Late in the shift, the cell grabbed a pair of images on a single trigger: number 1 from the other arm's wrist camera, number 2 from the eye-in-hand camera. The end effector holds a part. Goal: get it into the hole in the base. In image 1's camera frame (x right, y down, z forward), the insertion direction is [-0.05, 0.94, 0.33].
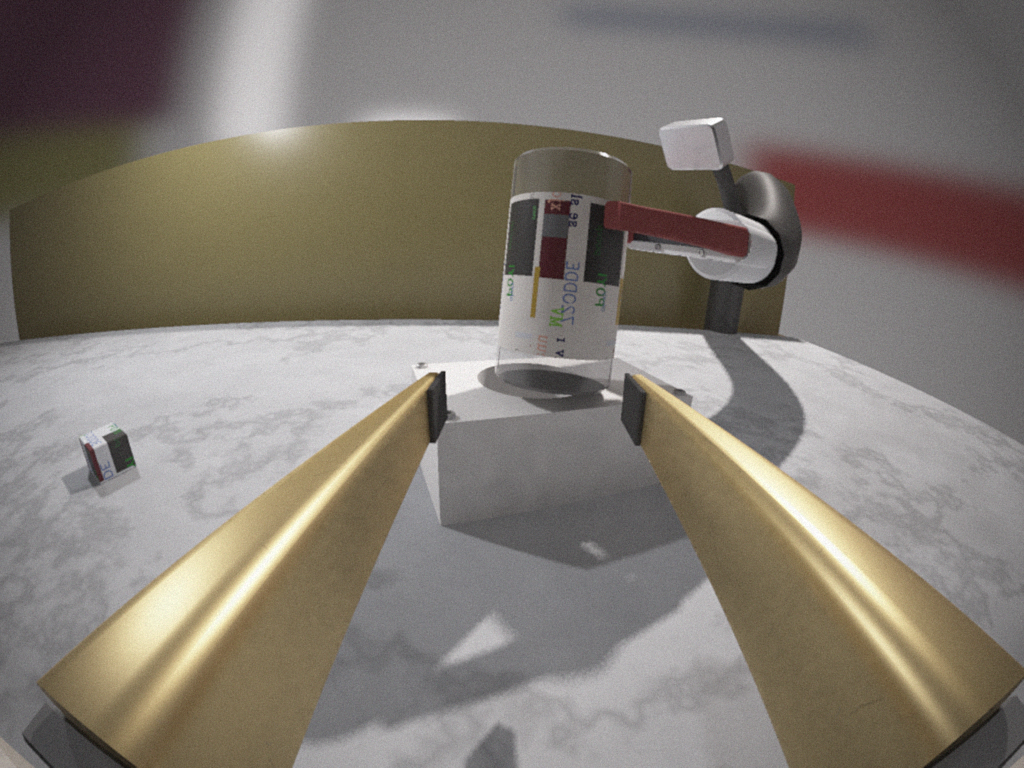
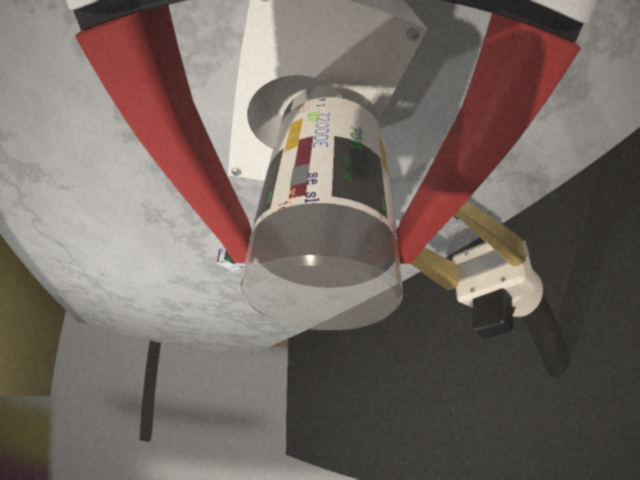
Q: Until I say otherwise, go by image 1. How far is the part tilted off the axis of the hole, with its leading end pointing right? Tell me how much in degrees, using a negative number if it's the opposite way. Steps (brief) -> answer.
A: Leading end at (552, 380)
50 mm back along its center line: (563, 280)
If it were straight, that would be at (559, 280)
The difference has a component of 3.5 px right
At about 2.1 px/mm, that's 3.5 / 2.1 = 1.7 mm
Its rear end leans asin(1.7 / 50) = 2° that way, so its leading end points left
=> -2

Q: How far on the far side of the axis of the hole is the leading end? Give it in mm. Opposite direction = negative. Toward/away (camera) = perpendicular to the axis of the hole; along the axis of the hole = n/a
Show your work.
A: Image 1: leading end at (552, 380), hole at (531, 378)
Image 2: leading end at (331, 127), hole at (297, 118)
Let g be the gap along the axis, d the offset away from image 1's camera, and s the offset to the right in image 1
s ≈ 10.6 mm
In image 1 it looks -0.4 mm out along the axis: 0.95 g + 0.31 d - 0.01 s = -0.4
In image 2 it looks 19.8 mm across the axis (right is positive): -0.83 d + 0.56 s = 19.8
Solving: g = 5.1 mm, d = -16.7 mm
=> -16.7

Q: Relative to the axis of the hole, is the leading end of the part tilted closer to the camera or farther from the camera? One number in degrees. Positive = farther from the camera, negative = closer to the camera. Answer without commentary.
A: -6
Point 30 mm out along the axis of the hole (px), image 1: (535, 323)
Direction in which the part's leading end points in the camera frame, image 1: [-0.09, 0.97, 0.23]
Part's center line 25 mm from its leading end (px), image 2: (329, 154)
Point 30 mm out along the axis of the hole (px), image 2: (294, 153)
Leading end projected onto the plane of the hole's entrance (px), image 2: (331, 122)
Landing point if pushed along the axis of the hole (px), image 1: (551, 390)
